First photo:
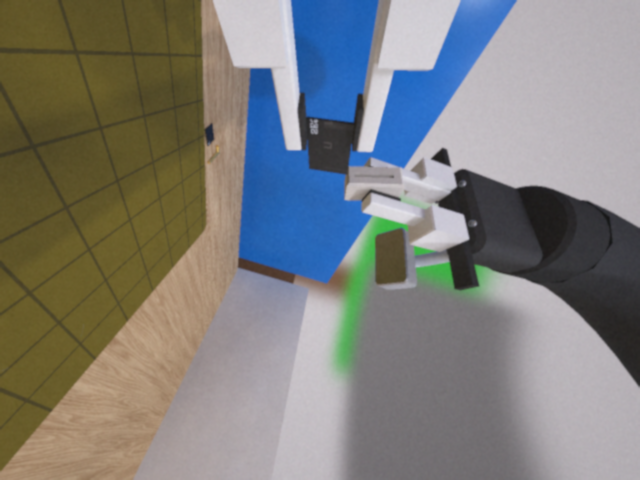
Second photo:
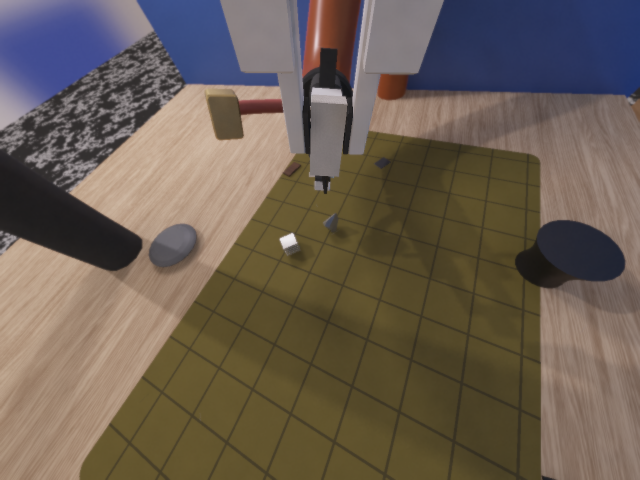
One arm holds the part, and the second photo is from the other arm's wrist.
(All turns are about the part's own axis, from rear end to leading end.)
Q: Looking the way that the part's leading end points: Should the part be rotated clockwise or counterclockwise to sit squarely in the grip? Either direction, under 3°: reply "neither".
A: Counterclockwise
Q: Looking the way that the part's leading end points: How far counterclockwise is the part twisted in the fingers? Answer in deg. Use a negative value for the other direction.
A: -10
